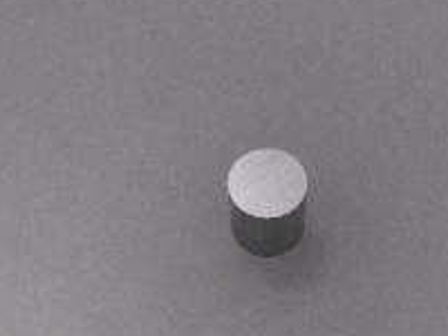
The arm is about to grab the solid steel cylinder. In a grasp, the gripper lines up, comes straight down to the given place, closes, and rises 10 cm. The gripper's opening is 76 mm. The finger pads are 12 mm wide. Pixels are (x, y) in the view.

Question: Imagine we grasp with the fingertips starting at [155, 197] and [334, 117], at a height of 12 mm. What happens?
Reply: The fingers miss it, and close on air.
